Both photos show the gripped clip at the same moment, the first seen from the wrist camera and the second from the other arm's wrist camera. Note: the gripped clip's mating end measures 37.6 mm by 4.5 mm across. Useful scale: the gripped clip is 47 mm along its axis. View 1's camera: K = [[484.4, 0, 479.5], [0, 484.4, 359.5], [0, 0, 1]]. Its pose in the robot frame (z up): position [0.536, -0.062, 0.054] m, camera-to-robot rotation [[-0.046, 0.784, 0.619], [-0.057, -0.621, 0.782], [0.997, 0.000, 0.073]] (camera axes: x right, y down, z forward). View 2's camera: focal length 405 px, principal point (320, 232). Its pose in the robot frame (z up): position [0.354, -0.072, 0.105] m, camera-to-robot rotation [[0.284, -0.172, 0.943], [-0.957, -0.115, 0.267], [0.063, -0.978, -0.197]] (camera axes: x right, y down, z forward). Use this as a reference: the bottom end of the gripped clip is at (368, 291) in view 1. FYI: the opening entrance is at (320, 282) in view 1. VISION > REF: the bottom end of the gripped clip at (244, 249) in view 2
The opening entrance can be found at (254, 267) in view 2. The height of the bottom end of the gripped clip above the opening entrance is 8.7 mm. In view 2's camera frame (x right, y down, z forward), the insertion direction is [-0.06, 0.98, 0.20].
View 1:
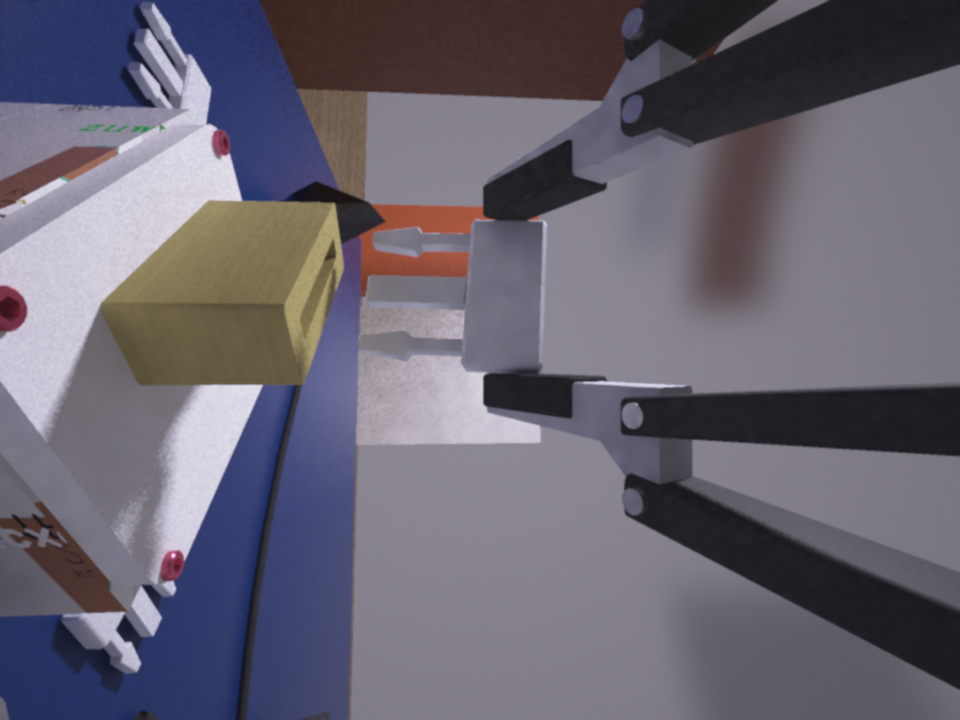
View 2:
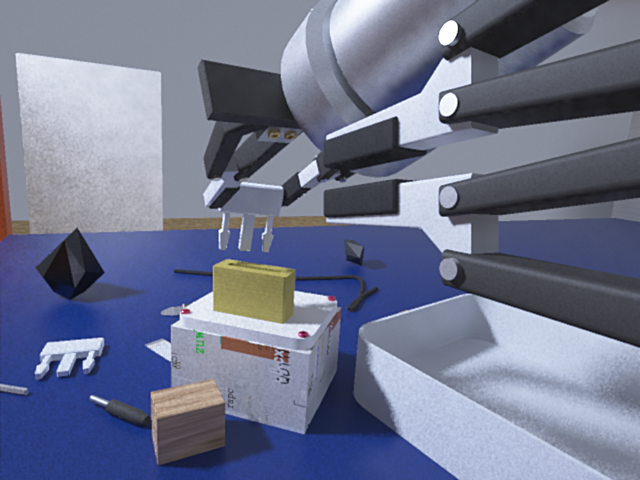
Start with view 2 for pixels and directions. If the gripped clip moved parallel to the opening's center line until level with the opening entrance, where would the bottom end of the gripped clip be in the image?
(244, 261)

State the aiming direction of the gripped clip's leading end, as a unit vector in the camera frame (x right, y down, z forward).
[-0.19, 0.93, 0.30]

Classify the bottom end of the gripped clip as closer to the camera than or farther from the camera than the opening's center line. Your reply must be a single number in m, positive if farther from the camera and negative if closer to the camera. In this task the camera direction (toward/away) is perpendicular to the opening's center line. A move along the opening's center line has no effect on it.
0.0145

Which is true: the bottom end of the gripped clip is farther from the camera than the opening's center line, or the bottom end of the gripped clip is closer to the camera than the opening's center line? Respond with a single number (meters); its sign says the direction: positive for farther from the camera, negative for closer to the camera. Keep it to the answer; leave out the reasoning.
0.0145

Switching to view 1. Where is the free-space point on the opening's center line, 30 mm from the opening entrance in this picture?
(447, 284)

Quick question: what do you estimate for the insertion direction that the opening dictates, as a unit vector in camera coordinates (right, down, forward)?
[-1.00, 0.00, -0.07]

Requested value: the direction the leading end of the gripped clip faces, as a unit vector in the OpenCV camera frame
[-0.99, -0.04, 0.09]

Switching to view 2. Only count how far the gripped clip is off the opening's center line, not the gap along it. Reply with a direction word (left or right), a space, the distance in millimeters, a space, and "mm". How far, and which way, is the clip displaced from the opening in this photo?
left 7.4 mm

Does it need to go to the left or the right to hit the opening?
right

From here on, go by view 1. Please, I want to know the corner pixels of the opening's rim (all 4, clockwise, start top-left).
(333, 236), (336, 256), (304, 340), (299, 318)

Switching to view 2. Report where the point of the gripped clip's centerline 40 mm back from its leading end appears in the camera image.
(252, 194)

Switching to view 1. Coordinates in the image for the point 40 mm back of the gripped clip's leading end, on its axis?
(516, 295)

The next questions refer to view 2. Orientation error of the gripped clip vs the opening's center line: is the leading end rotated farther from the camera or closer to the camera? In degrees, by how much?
farther, 7.7°

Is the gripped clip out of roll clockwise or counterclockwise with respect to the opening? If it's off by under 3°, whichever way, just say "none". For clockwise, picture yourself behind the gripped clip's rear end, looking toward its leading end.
counterclockwise

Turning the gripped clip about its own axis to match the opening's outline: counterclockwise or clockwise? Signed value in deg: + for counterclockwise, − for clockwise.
-36.6

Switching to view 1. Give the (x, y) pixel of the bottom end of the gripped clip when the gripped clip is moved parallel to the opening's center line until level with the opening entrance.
(336, 290)

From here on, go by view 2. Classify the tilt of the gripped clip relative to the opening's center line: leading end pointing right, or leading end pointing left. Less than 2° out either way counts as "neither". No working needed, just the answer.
left

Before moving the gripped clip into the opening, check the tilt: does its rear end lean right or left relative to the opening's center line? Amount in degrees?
right, 6.2°

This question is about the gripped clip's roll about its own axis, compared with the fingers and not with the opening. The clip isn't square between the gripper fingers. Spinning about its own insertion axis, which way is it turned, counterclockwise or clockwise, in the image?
clockwise

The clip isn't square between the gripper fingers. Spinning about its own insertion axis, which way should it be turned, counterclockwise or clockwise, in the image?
counterclockwise
